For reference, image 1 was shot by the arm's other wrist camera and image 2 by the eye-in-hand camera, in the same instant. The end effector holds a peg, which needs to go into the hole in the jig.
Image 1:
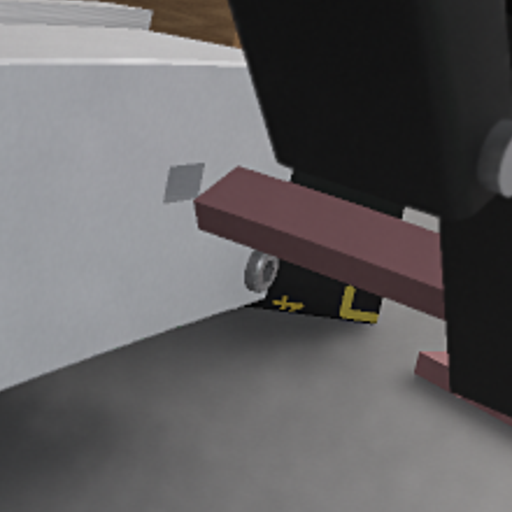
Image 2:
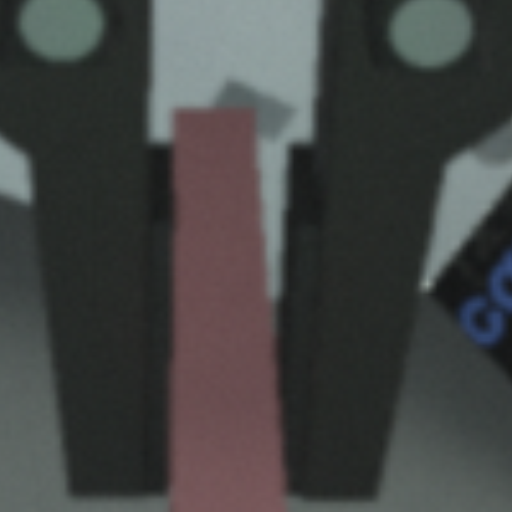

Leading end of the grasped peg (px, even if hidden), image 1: (214, 195)
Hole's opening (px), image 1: (184, 182)
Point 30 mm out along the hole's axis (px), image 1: (424, 249)
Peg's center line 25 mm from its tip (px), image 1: (409, 264)
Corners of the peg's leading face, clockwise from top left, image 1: (193, 200), (231, 170), (234, 191), (197, 221)
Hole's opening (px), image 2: (252, 110)
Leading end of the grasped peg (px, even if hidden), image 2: (212, 123)
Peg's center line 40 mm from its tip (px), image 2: (223, 401)
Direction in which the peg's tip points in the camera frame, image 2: [0.01, -0.58, 0.81]
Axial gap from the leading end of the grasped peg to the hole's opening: 7.5 mm
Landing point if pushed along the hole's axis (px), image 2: (199, 79)
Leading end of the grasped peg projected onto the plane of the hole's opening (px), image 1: (155, 180)

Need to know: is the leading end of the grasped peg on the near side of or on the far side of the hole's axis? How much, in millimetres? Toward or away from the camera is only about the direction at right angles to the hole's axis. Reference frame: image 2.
Near side, 5.3 mm

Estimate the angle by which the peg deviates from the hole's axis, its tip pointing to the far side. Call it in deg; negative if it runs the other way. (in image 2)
6

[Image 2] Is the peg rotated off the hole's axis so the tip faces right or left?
Right

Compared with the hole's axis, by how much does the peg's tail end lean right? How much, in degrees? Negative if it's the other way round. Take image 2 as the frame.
-7

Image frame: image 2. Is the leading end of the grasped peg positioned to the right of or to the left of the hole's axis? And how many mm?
Left, 3.9 mm

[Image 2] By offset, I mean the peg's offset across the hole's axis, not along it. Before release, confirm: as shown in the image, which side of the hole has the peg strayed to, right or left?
Left

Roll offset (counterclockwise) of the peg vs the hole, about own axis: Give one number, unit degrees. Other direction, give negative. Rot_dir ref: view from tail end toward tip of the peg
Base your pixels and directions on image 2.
30

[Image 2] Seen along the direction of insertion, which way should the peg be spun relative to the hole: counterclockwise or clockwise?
It should be spun clockwise.

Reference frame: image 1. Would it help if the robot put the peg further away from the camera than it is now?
Yes

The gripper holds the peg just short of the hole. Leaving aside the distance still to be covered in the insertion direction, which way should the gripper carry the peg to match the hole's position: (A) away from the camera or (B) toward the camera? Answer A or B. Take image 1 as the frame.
A
